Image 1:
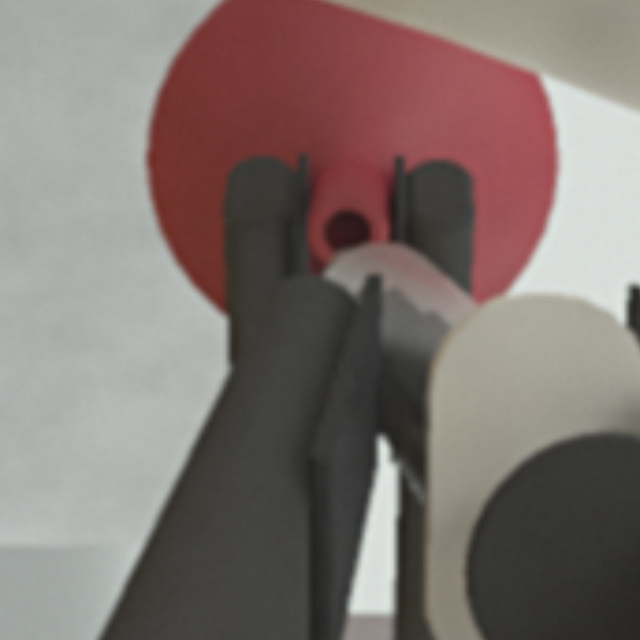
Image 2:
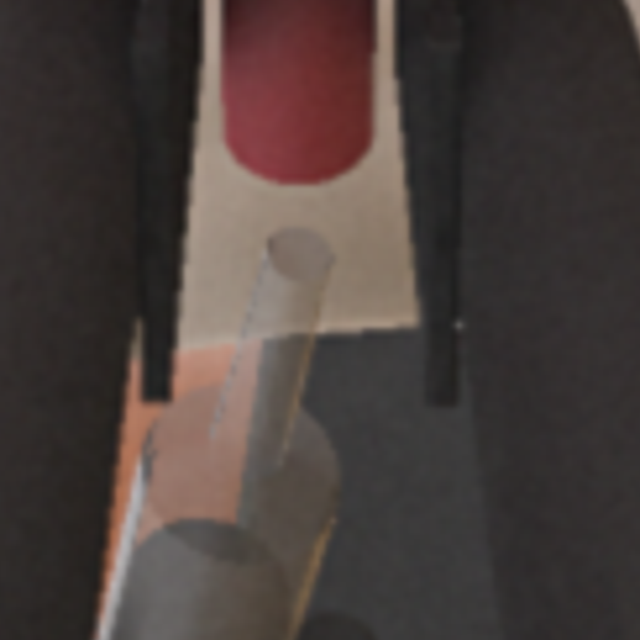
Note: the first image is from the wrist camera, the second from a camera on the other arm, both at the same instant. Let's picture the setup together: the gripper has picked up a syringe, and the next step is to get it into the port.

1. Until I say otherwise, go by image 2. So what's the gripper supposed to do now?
Tilt the syringe's tail end 9.9° right and 4.1° toward the camera, pivoting on its tip. Move the syringe 2.3 mm away from the camera. Then guide it straight in.
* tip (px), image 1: x=345, y=268
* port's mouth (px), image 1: x=347, y=232
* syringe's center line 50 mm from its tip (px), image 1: x=433, y=371
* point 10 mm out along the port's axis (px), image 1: x=346, y=253
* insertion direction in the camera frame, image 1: [-0.03, -0.20, 0.98]
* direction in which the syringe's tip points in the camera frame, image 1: [-0.21, -0.13, 0.97]
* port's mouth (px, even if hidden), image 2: x=298, y=133
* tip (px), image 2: x=299, y=253
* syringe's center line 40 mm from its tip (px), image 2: x=204, y=605
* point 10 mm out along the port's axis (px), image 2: x=298, y=247
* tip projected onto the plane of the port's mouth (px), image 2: x=299, y=161
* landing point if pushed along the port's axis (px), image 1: x=346, y=251
